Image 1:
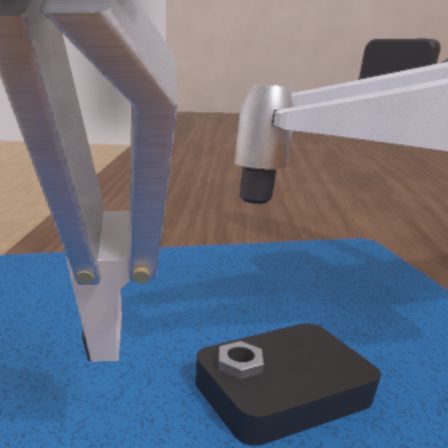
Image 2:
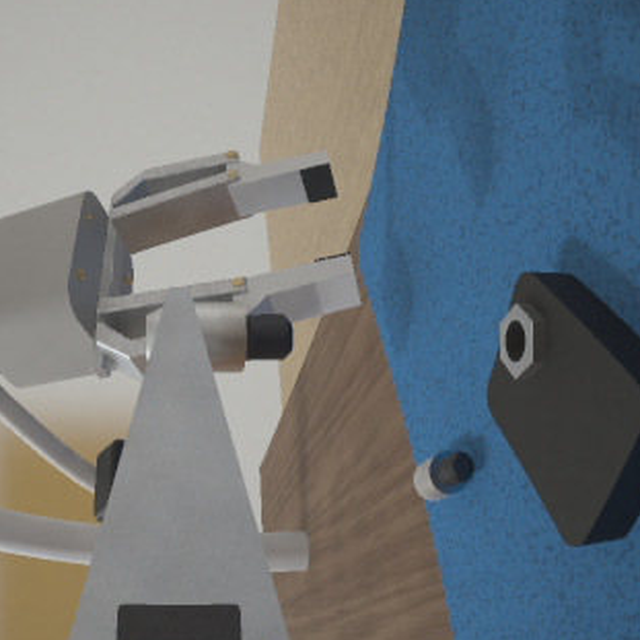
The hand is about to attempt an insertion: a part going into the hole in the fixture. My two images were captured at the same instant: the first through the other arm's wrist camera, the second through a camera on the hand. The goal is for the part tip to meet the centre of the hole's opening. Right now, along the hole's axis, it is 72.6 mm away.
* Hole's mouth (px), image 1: (241,354)
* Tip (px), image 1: (254,201)
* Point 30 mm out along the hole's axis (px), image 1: (247,298)
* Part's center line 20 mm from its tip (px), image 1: (262,147)
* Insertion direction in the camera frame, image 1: [-0.01, 0.86, 0.51]
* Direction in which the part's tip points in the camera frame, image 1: [-0.05, 0.88, 0.47]
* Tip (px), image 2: (289,337)
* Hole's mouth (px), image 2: (515,341)
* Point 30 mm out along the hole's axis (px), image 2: (429,341)
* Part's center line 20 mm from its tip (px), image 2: (219,337)
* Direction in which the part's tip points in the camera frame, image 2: [1.00, -0.01, 0.06]
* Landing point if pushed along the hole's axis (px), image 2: (515,337)
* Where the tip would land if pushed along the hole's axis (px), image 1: (238,353)
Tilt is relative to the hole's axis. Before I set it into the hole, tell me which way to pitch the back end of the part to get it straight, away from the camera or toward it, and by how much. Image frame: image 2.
Away from the camera by 4°
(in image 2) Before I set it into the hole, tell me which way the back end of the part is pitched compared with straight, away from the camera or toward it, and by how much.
Toward the camera by 4°
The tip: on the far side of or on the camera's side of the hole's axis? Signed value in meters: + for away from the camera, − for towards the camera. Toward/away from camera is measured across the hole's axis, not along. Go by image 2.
-0.0002
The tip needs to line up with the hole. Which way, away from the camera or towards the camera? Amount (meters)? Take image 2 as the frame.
0.0002 m away
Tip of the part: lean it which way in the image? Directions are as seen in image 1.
Right
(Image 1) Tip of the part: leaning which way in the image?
Left
